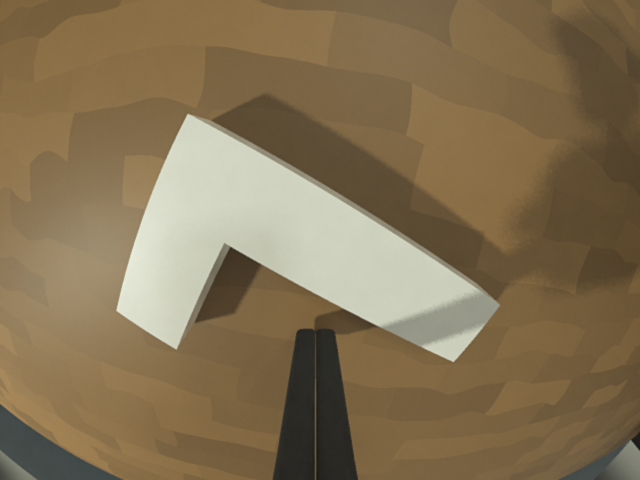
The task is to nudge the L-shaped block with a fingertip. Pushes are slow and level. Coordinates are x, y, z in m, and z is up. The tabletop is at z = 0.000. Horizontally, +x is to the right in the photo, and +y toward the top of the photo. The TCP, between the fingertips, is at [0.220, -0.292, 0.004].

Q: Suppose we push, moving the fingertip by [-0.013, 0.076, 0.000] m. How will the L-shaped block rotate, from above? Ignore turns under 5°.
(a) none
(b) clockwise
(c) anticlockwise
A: c

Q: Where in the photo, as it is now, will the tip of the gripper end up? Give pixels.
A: [268, 99]
